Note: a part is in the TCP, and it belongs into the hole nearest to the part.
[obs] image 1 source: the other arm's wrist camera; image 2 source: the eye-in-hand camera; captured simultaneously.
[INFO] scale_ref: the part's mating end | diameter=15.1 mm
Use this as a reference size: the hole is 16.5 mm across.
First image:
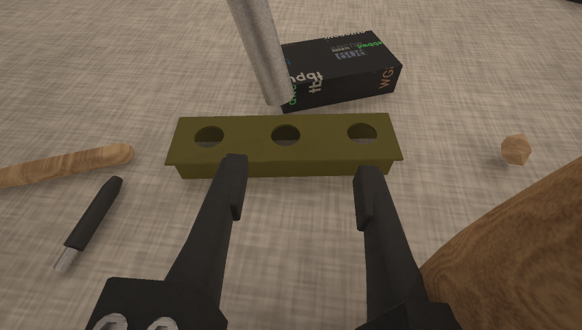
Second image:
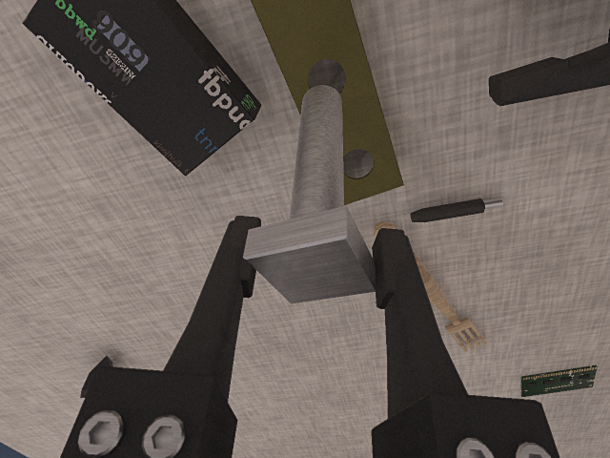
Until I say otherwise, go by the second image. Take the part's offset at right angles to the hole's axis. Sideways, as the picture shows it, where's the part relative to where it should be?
Too far left

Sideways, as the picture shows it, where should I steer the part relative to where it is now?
Further right

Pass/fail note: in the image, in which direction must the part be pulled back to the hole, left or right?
Right

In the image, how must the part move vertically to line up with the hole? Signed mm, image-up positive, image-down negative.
+3.3 mm

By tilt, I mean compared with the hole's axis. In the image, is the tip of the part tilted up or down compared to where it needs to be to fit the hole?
up

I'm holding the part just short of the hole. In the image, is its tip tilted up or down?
Up
